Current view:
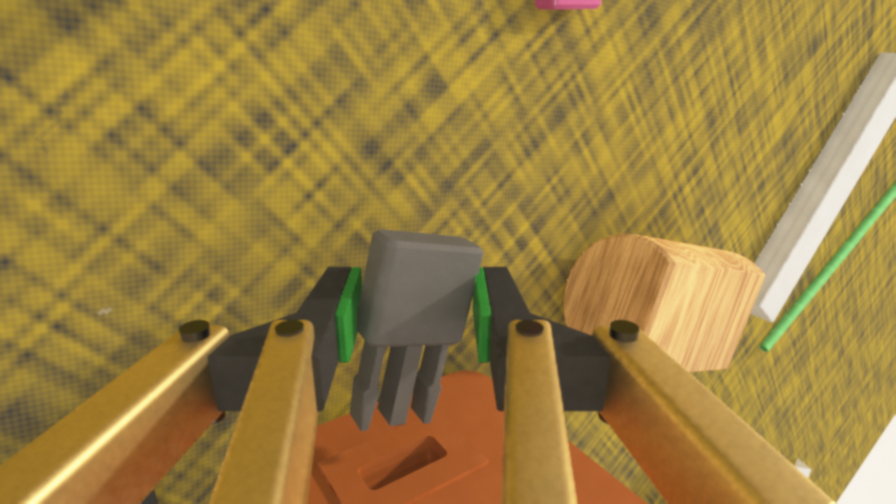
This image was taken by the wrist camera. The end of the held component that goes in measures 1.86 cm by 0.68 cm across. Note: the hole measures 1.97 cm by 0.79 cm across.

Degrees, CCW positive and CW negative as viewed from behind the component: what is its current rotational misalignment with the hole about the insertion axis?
-5°

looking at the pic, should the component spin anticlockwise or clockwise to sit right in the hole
anticlockwise

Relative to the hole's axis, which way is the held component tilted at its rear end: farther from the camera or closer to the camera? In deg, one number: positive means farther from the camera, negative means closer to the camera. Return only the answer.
+8

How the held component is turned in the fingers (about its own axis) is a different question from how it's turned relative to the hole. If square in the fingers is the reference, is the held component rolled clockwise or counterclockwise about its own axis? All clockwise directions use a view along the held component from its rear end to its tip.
Counterclockwise

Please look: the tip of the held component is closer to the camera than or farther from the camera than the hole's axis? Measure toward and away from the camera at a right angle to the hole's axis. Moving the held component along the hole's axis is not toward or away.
Farther

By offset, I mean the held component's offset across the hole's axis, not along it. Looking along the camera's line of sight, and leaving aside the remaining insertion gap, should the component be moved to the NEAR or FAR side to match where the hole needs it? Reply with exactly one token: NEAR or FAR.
NEAR

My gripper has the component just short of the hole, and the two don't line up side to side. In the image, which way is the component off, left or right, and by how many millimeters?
Left, 2 mm

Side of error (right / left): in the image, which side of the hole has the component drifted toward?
Left

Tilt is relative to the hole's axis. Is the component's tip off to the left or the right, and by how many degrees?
The left, 13°
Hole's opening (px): (403, 461)
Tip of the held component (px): (390, 418)
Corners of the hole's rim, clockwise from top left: (355, 468), (431, 434), (449, 454), (371, 492)
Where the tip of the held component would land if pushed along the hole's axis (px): (392, 456)
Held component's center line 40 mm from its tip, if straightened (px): (383, 247)
